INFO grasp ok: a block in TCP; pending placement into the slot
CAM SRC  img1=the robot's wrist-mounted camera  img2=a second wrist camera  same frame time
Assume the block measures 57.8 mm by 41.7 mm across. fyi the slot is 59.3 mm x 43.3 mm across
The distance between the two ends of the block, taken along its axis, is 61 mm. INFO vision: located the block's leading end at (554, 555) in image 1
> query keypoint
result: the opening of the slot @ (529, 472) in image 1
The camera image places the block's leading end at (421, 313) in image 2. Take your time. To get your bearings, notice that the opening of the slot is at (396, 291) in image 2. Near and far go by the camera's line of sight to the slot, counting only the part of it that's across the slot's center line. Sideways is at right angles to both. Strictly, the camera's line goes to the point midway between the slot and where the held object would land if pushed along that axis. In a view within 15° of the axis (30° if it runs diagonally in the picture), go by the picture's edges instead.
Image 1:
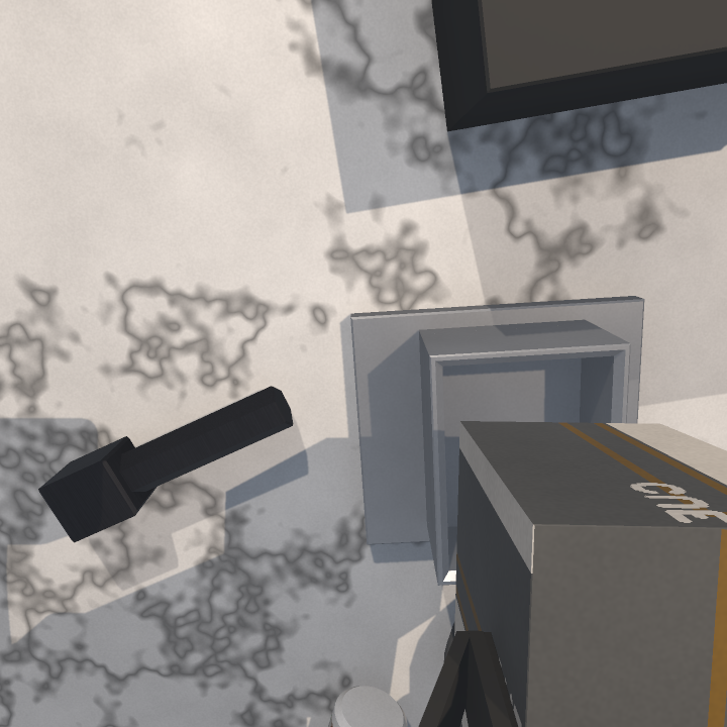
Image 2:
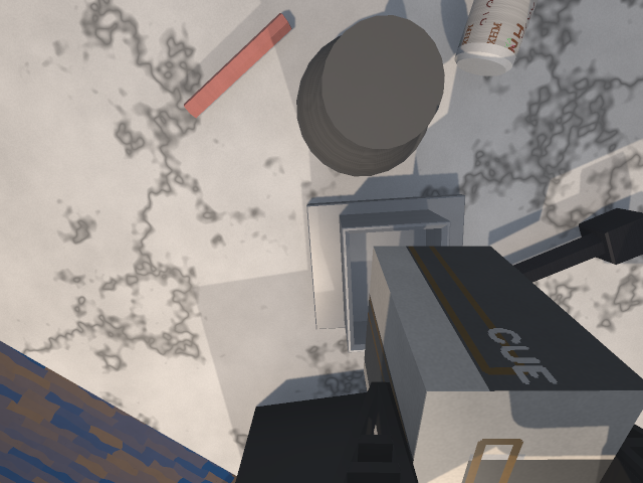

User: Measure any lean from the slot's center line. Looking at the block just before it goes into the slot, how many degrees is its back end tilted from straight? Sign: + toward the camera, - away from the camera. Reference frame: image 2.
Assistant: -9°
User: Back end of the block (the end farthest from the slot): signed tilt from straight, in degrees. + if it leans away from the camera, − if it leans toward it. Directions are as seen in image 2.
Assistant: 9°
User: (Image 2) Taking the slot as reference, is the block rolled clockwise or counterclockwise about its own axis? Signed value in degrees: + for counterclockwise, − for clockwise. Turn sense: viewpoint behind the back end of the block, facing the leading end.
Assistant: -4
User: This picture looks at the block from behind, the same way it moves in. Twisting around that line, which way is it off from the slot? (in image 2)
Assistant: Clockwise.
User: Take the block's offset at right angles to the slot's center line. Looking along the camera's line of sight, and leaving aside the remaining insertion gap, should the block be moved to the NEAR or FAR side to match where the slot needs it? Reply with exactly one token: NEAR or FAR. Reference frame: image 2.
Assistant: FAR
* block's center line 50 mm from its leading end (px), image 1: (662, 709)
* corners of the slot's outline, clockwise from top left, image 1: (443, 368), (617, 357), (607, 566), (450, 575)
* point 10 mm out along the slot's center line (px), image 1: (539, 489)
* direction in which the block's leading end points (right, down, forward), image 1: [0.03, -0.10, 0.99]
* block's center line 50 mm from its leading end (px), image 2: (479, 436)
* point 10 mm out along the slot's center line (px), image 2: (401, 300)
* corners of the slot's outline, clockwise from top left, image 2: (349, 234), (443, 229), (439, 342), (354, 346)
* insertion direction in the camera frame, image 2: [0.01, -0.26, 0.97]
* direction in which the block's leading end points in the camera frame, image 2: [-0.01, -0.41, 0.91]
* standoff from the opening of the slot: 32 mm
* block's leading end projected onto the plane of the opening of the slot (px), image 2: (402, 282)
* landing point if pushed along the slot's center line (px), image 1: (518, 488)
